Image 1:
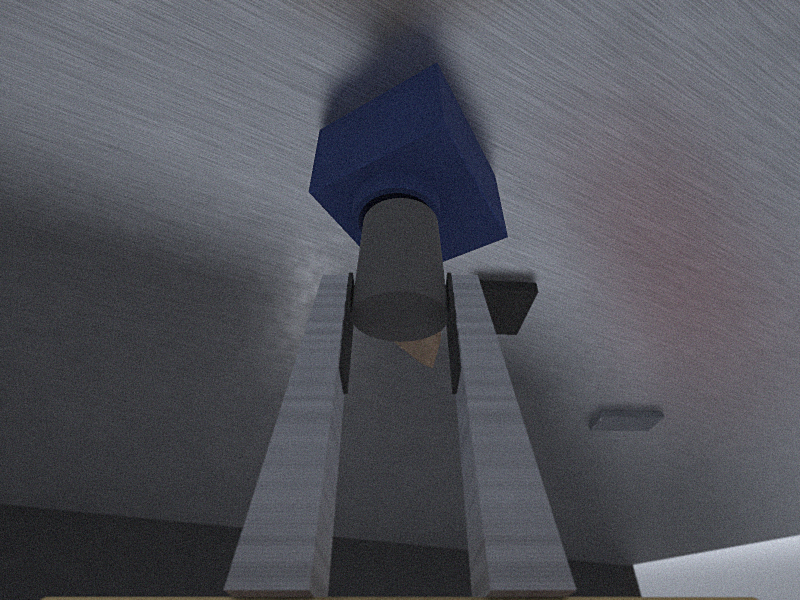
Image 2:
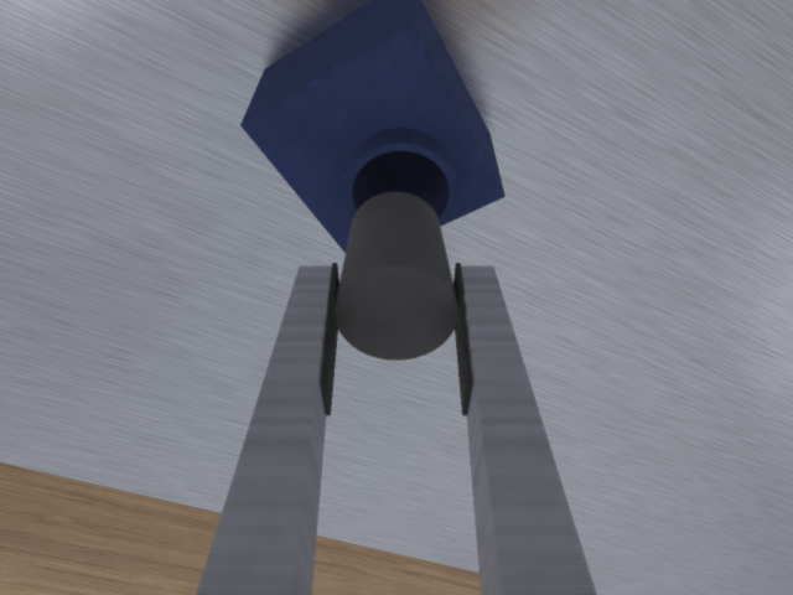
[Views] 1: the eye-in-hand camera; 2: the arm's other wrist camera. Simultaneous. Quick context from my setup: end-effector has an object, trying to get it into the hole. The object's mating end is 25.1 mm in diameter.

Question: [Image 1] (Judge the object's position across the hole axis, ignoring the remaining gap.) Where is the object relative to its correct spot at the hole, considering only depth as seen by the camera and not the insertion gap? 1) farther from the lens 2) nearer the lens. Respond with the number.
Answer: 2
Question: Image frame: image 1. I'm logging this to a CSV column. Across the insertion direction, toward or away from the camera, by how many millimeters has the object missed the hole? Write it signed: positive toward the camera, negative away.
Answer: 6
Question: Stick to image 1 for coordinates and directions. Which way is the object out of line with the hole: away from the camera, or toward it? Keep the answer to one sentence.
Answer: It is out of line toward the camera.
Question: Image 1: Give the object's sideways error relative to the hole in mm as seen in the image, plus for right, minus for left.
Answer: +1 mm
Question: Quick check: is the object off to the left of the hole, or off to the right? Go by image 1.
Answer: It's off to the right.
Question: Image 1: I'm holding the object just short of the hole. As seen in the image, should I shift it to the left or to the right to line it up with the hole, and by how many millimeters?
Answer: To the left, 1 mm
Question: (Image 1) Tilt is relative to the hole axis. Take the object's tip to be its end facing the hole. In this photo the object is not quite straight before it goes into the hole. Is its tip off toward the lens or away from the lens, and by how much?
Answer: Toward the lens, 5°
